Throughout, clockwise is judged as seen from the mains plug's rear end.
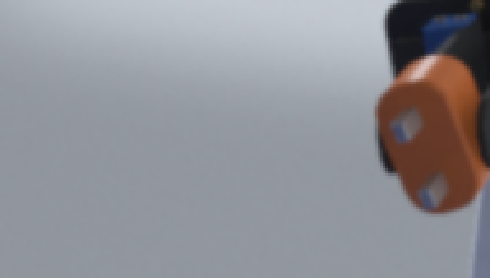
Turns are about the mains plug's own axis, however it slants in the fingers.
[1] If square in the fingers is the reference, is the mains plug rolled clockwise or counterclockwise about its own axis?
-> clockwise
